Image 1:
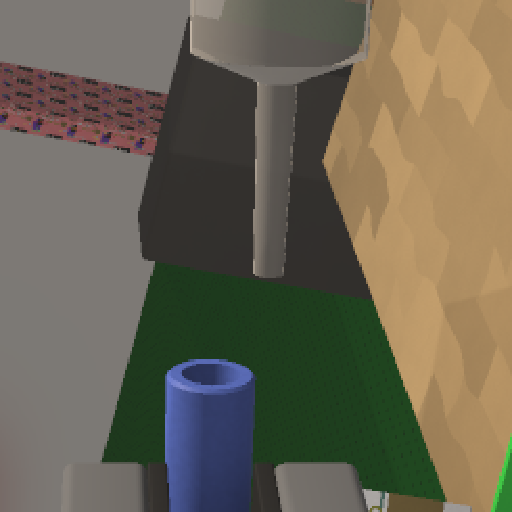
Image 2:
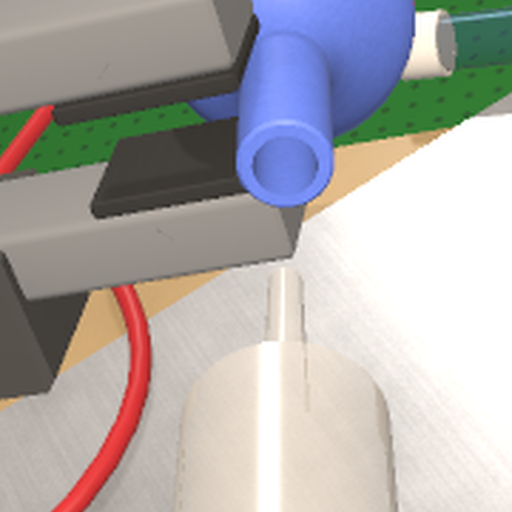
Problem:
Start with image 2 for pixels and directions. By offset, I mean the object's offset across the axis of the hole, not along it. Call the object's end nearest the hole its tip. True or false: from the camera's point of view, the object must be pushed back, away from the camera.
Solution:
False
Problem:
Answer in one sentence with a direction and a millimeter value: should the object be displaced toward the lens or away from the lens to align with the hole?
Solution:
It should be displaced 6.1 mm toward the lens.
